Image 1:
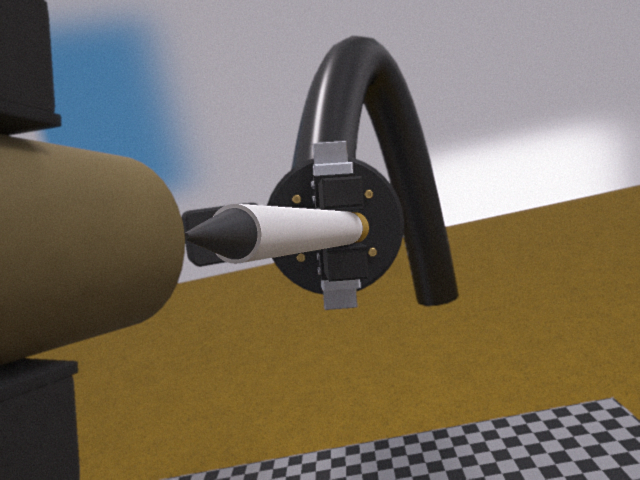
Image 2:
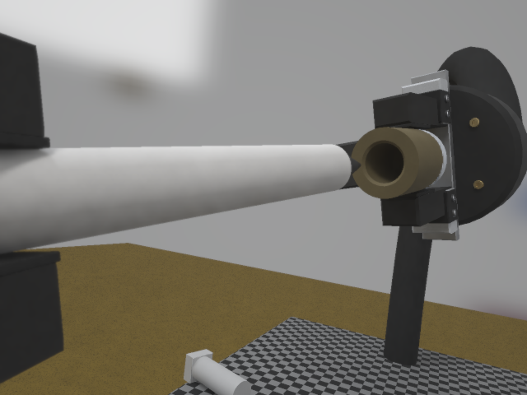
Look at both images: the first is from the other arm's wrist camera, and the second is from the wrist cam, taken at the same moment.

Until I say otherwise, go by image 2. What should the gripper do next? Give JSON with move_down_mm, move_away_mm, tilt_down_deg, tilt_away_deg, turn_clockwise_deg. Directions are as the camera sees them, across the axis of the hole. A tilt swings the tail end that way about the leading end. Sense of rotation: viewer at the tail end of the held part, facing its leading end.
{"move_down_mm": 0.3, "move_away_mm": 0.2, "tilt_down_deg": 0, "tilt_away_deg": 0, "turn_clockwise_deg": 0}
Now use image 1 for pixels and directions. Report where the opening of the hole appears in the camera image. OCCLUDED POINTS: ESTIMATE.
(112, 242)
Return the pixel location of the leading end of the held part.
(185, 236)
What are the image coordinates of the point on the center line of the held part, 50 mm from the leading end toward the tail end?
(279, 231)
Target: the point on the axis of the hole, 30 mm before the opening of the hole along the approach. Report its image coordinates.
(208, 236)
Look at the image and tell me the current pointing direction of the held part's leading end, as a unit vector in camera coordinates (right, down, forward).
[-0.33, 0.04, -0.94]
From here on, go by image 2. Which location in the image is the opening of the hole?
(382, 163)
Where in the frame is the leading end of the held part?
(359, 165)
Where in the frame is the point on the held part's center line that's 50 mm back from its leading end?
(276, 173)
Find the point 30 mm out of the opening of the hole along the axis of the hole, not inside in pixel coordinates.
(347, 167)
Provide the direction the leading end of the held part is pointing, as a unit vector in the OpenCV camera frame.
[0.66, -0.11, 0.74]
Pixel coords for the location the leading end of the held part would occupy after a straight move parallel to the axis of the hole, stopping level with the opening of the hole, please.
(383, 162)
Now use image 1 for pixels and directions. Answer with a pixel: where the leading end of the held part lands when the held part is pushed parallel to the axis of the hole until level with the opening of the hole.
(111, 240)
